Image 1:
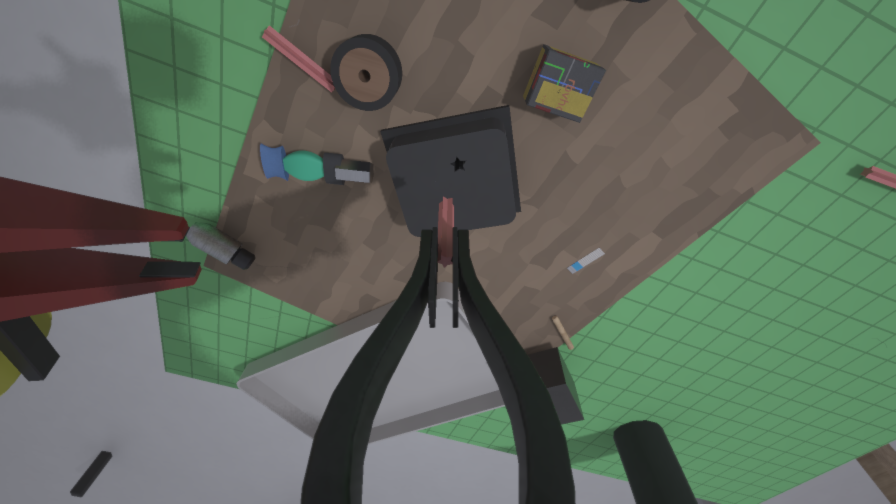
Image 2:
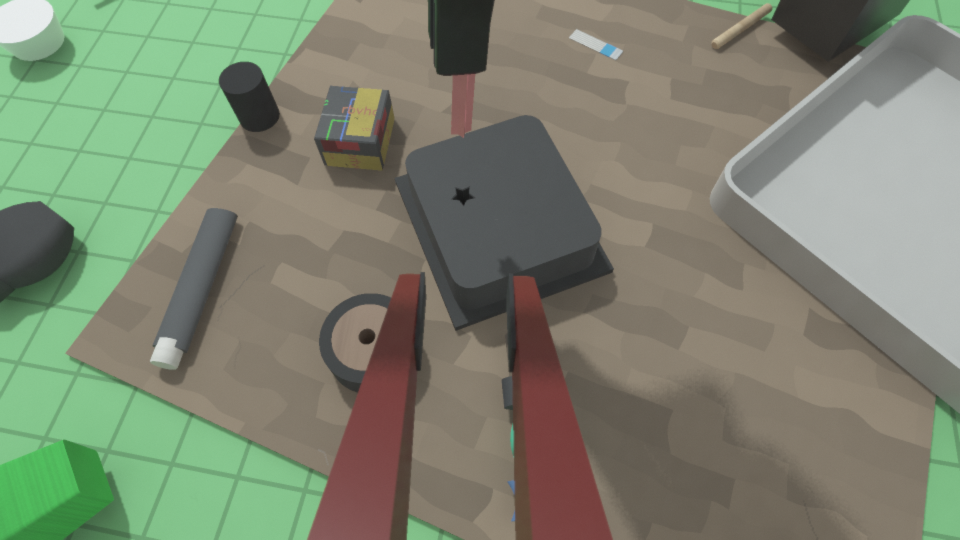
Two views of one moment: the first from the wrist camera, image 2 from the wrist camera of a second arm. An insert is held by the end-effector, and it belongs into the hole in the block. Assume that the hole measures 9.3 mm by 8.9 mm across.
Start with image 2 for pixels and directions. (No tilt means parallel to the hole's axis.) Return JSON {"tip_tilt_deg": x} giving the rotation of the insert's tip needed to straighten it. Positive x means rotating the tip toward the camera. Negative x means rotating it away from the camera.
{"tip_tilt_deg": -3}
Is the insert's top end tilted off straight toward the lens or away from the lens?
Away from the lens, 3 degrees.
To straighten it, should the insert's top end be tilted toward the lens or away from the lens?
Toward the lens, 3 degrees.
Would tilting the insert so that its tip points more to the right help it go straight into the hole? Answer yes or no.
yes
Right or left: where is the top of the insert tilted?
right
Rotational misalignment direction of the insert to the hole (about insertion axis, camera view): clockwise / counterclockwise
counterclockwise
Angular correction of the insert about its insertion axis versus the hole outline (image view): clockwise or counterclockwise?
clockwise
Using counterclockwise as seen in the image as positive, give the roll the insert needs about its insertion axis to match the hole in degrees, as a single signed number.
-15
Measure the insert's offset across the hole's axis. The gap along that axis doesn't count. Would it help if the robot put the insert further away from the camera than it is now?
Yes
